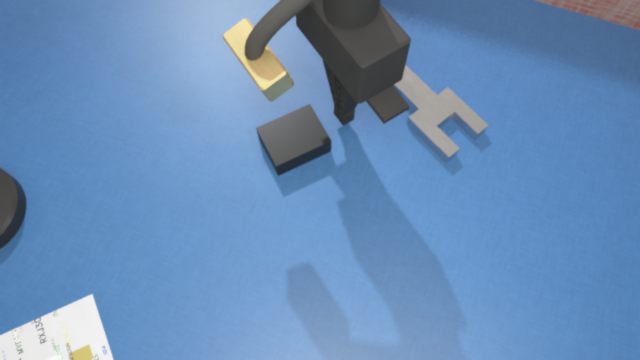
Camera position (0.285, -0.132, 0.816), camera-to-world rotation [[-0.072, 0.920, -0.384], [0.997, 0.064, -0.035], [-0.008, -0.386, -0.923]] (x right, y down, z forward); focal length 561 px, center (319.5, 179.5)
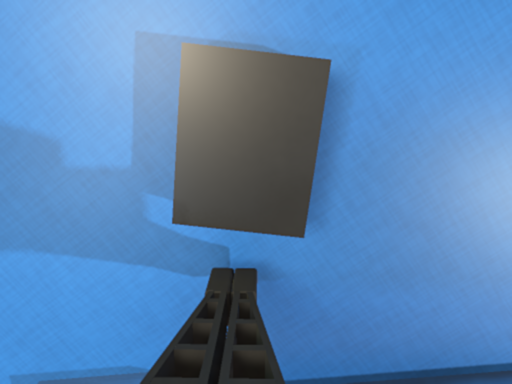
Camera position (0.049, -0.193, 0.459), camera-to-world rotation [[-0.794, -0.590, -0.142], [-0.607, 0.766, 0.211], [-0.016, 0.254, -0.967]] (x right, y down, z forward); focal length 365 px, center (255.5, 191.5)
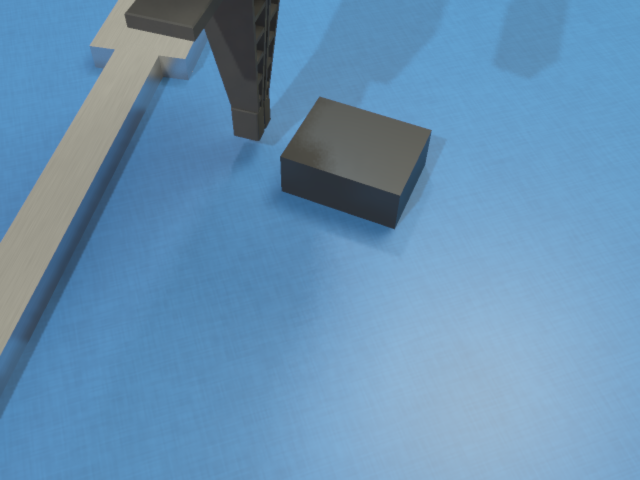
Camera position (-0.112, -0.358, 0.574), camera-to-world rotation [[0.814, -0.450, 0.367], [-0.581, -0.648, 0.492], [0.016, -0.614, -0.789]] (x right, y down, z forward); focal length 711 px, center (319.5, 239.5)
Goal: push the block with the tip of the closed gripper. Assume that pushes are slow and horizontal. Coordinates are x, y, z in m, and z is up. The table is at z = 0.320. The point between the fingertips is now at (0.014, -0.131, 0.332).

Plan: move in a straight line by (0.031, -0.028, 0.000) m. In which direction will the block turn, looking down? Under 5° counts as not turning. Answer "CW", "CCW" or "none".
CW
